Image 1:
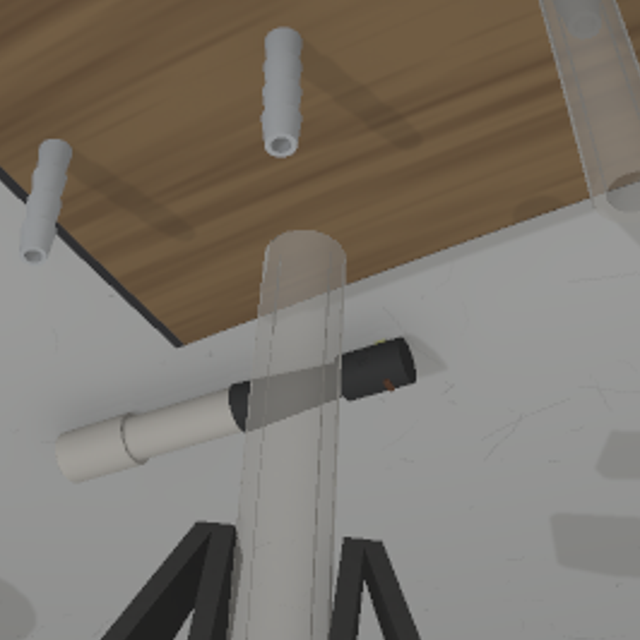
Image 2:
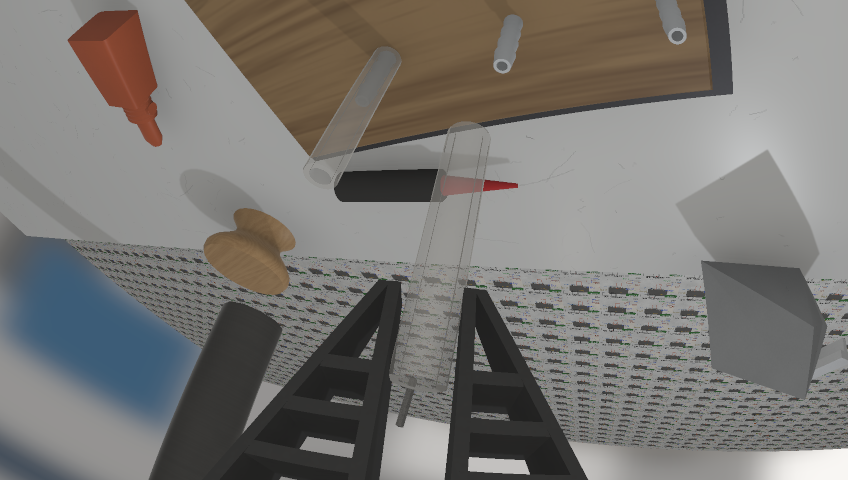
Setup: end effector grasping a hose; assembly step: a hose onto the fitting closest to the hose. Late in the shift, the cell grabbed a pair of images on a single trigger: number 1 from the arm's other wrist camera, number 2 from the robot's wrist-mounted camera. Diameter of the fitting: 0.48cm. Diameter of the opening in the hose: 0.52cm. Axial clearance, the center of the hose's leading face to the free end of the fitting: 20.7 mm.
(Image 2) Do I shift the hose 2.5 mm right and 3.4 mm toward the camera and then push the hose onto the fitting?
Not yet. Swing the hose's rear end 4 deg left, pivoting on its leading end. Then make that move, and push it straight on.
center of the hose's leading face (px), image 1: [305, 256]
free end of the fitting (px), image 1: [281, 145]
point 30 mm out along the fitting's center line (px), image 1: [278, 348]
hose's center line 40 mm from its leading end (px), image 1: [280, 615]
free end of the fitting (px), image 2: [502, 66]
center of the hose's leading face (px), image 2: [469, 136]
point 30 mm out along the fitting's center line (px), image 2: [475, 162]
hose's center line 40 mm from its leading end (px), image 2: [426, 338]
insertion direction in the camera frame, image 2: [0.26, -0.80, 0.54]
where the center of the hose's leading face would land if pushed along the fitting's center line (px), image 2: [487, 75]
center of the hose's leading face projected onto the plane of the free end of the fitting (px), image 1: [304, 124]
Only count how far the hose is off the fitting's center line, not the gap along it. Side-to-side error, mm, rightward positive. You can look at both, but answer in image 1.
2.7 mm
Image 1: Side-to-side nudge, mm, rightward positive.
-2.7 mm
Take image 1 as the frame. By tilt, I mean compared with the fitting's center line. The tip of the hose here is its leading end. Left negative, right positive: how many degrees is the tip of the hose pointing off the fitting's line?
4°
